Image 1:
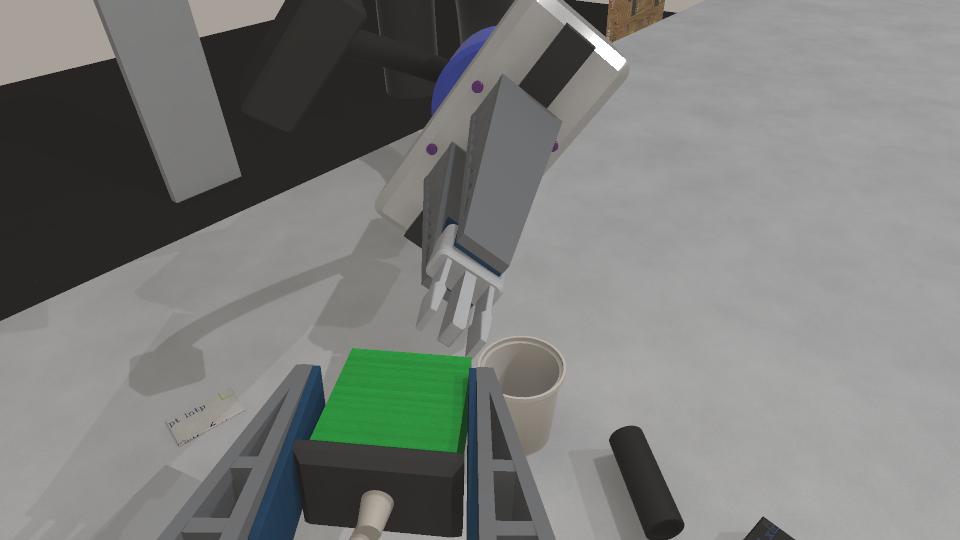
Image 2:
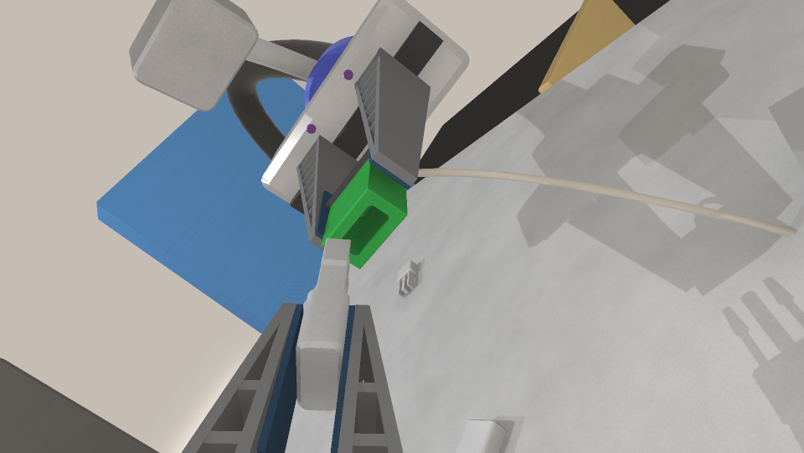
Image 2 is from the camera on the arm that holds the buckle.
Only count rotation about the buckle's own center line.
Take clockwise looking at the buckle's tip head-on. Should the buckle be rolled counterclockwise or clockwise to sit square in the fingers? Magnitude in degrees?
3° clockwise
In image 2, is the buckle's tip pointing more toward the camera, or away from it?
Away
